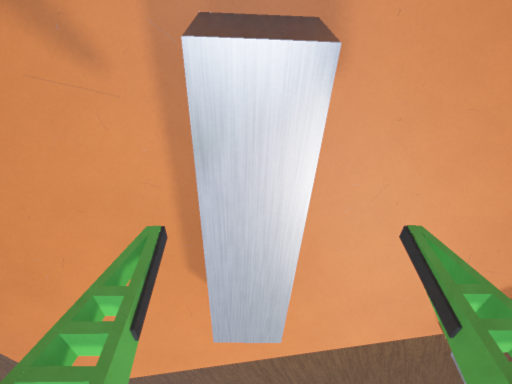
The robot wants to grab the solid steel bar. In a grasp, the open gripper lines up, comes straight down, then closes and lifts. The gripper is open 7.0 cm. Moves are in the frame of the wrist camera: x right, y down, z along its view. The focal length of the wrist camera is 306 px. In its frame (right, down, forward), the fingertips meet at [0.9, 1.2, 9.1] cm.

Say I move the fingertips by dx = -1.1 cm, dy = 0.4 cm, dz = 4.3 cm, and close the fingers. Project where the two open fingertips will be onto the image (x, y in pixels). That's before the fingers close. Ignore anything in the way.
[169, 227] and [328, 227]

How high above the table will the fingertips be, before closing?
1.1 cm

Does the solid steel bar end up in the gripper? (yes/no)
yes
